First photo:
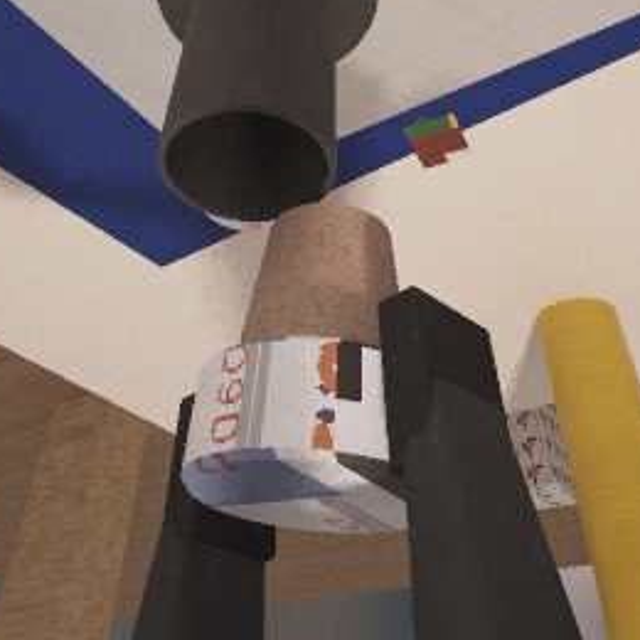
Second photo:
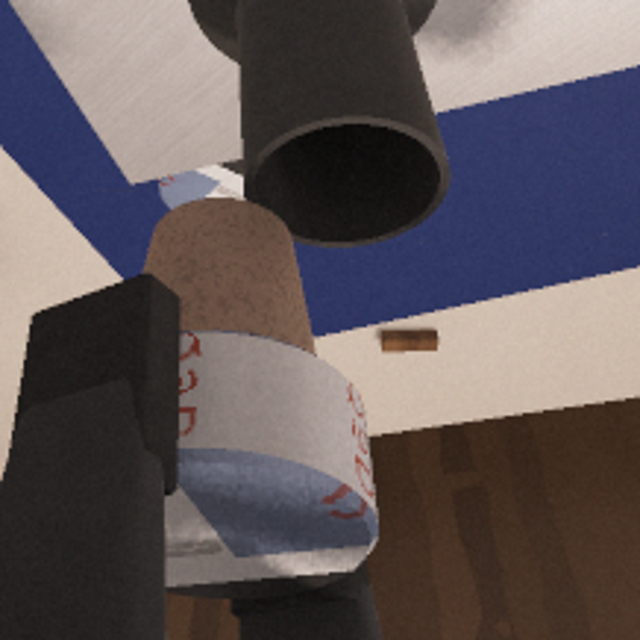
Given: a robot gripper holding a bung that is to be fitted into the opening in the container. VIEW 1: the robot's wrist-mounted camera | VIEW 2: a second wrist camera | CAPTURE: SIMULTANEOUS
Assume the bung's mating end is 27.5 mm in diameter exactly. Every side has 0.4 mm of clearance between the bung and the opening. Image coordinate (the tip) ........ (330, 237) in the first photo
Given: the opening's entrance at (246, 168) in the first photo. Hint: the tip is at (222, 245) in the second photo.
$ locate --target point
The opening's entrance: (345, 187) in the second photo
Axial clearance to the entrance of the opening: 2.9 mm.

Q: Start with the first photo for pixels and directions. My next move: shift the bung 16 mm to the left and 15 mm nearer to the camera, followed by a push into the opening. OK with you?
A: No. Tilt the bung's back end 3° to the right and 3° nearer to the camera, pivoting on its tip. Then make that move, and guide it straight in.
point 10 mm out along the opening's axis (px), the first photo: (241, 216)
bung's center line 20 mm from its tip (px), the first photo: (323, 344)
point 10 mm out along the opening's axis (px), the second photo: (354, 243)
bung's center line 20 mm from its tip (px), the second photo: (218, 361)
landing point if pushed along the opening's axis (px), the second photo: (221, 229)
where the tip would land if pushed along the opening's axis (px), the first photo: (330, 224)
